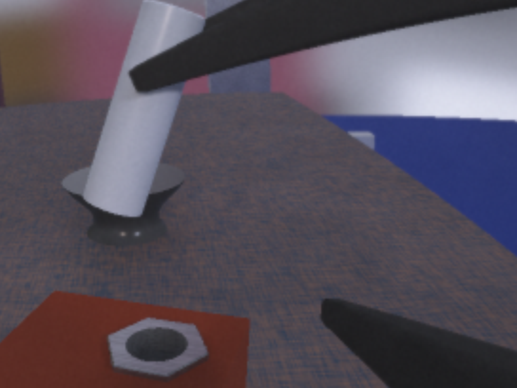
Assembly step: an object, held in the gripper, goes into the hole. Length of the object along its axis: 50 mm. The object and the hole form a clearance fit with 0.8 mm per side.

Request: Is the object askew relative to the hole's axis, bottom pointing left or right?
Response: left

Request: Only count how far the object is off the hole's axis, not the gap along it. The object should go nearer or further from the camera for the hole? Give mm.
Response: Nearer, 4 mm.

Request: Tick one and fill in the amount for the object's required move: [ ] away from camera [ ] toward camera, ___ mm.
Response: Toward camera, 4 mm

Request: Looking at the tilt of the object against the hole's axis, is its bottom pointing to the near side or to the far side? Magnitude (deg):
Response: 4° to the near side

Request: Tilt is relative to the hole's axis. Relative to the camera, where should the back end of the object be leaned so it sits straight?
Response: Toward the camera

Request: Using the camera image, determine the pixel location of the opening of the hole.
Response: (156, 343)

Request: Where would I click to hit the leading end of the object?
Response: (112, 204)

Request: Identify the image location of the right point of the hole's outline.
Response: (187, 342)

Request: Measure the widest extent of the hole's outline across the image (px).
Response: 63

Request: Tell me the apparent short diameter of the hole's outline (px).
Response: 34

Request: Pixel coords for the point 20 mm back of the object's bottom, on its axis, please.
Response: (137, 127)

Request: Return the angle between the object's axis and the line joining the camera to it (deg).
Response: 75

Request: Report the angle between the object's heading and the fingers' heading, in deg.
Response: 49

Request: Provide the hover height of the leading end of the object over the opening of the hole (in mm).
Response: 38

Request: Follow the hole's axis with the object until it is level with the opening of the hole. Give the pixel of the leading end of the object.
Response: (122, 337)

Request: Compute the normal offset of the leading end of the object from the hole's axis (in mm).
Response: 10
